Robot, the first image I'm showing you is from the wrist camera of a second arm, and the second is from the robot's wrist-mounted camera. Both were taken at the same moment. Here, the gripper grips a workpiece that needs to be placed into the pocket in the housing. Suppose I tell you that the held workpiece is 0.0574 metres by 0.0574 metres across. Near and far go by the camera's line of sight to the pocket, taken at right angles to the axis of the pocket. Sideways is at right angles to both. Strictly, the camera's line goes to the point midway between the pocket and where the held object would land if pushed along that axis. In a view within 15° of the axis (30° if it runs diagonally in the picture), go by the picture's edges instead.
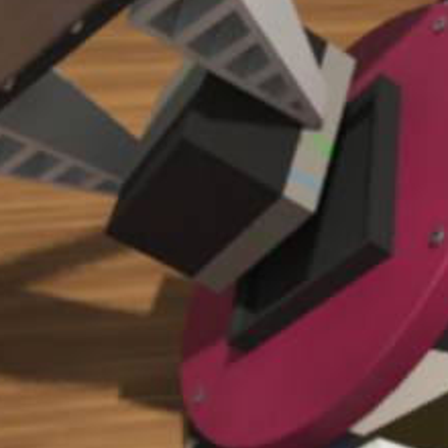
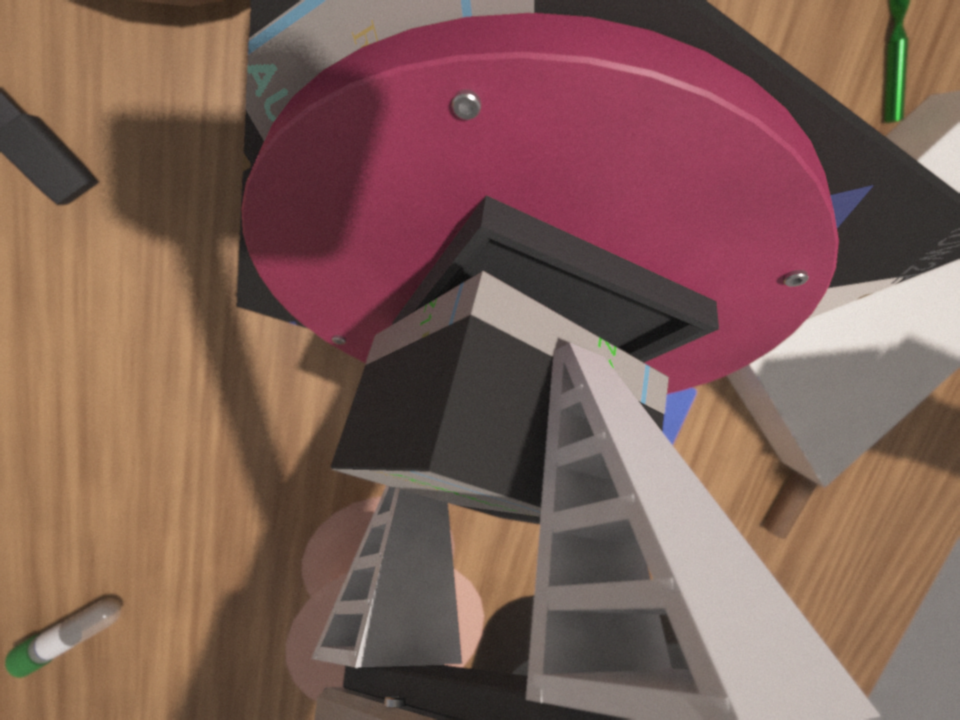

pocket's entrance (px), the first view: (302, 209)
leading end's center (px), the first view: (286, 181)
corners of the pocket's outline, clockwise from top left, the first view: (256, 188), (371, 89), (360, 236), (235, 326)
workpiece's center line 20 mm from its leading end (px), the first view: (229, 147)
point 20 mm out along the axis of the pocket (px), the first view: (249, 176)
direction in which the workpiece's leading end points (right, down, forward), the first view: [0.82, 0.41, 0.41]
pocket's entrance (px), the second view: (534, 337)
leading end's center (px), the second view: (510, 353)
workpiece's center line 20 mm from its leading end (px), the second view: (494, 423)
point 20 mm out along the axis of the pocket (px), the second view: (528, 404)
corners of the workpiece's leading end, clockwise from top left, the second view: (375, 333), (483, 269), (668, 375), (525, 400)
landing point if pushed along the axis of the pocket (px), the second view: (512, 330)
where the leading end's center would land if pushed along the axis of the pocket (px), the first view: (304, 192)
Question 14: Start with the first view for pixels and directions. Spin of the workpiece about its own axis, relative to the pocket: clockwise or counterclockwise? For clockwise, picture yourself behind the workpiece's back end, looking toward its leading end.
clockwise
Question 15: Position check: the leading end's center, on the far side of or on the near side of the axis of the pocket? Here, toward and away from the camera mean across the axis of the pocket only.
far side
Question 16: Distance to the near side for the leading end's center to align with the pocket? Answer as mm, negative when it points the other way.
5.1
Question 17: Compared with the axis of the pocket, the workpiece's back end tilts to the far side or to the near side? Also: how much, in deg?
far side, 7 degrees
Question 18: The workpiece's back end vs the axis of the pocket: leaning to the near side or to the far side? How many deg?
far side, 7 degrees
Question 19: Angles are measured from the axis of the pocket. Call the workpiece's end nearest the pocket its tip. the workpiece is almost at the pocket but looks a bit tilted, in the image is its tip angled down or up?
its tip is angled up.
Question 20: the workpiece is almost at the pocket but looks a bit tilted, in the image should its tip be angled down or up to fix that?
its tip should be angled down.
